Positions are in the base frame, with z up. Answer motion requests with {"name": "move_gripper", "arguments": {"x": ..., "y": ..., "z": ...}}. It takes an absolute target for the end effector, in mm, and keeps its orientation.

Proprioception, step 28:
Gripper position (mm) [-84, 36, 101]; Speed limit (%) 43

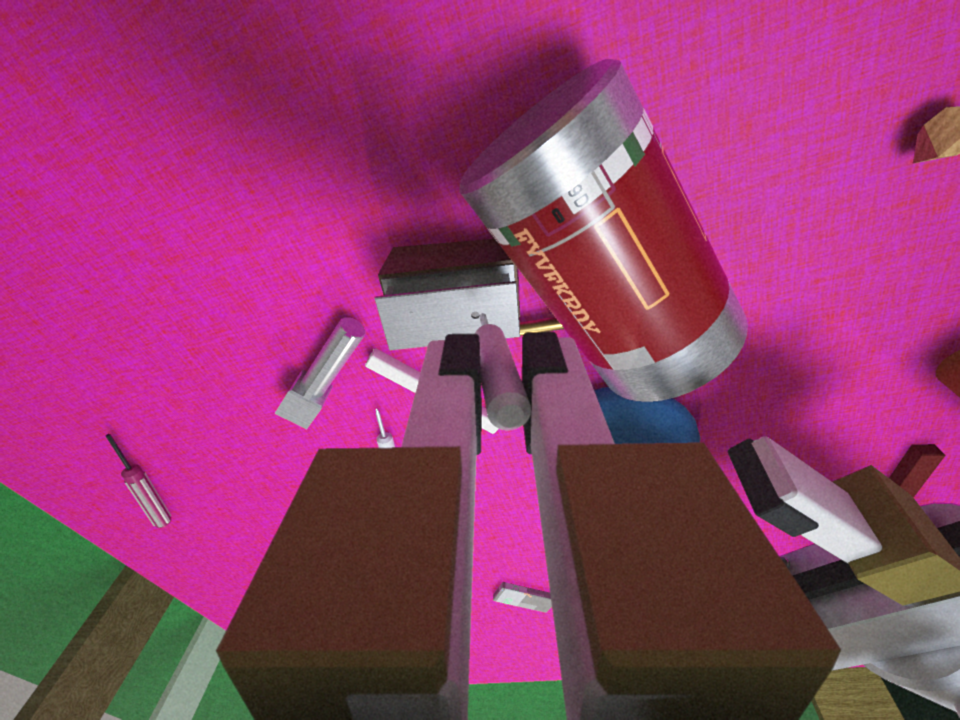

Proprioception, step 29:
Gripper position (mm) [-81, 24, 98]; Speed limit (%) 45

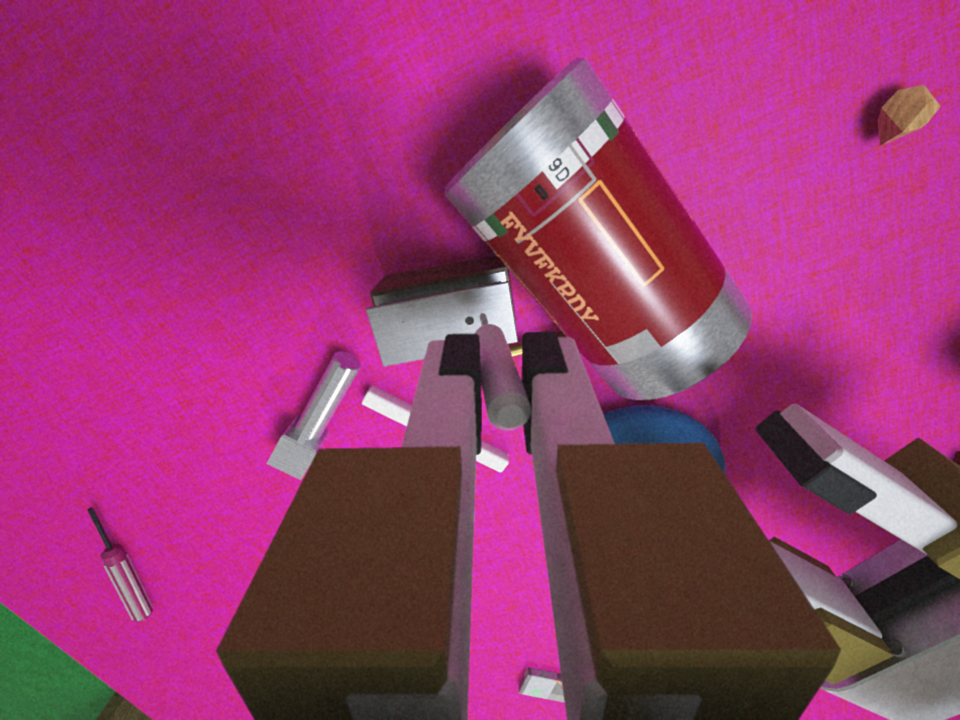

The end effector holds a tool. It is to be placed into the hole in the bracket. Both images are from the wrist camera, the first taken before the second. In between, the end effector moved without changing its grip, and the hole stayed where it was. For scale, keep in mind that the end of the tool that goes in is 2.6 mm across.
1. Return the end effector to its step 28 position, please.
{"name": "move_gripper", "arguments": {"x": -84, "y": 36, "z": 101}}
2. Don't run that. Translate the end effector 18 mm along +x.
{"name": "move_gripper", "arguments": {"x": -63, "y": 24, "z": 98}}
